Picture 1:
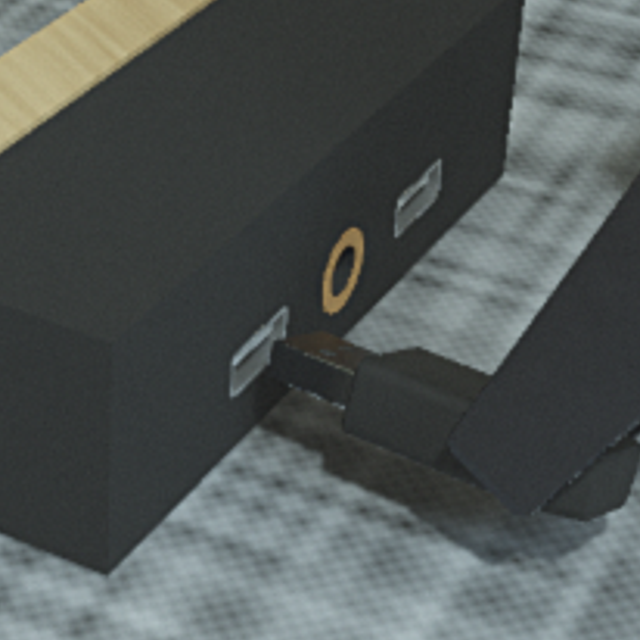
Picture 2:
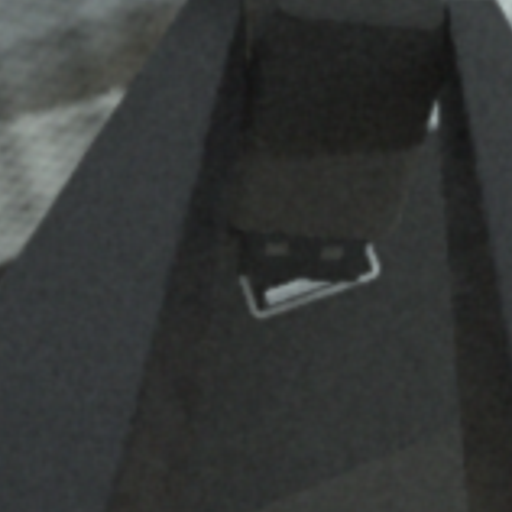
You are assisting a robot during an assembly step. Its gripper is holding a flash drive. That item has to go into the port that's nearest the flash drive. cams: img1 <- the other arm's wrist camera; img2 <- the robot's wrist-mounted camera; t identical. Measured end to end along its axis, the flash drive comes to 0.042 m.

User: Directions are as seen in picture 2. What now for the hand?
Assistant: Swing the flash drive's rear end 5 deg left, pivoting on its tip. Roll it 22 deg counterclockwise, as seen from its rear end. Shift the flash drive 1.1 mm right and 1.0 mm farther from the camera. Then guide it straight in.
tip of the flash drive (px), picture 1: (292, 352)
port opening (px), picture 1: (258, 351)
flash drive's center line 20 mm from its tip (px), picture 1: (438, 411)
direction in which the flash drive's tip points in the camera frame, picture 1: [-0.81, -0.33, 0.48]
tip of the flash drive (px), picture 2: (298, 260)
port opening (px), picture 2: (309, 270)
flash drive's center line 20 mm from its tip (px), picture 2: (325, 145)
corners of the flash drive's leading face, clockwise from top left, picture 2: (240, 236), (358, 243), (357, 285), (236, 277)
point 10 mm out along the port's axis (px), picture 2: (312, 219)
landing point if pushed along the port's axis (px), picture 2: (297, 279)
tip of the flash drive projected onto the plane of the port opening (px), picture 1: (264, 343)
